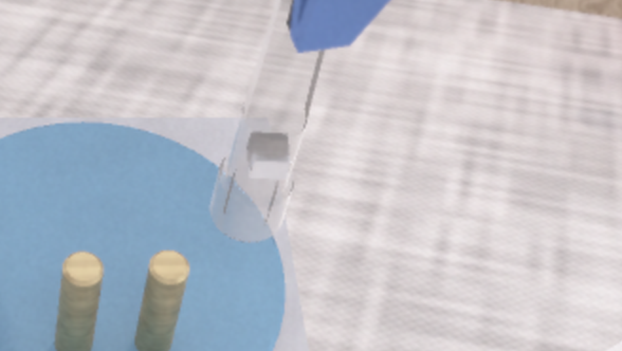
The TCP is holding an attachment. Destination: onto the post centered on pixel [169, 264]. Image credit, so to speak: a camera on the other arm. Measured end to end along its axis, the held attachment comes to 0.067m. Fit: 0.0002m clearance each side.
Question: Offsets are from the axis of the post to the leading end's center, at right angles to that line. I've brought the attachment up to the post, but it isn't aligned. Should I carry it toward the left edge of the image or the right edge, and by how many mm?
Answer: The left edge, 9 mm

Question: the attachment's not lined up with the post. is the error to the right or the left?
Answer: to the right

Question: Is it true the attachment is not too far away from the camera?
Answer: No

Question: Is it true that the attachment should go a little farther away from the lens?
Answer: No

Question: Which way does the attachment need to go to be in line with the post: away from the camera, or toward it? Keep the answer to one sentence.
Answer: It needs to go toward the camera.
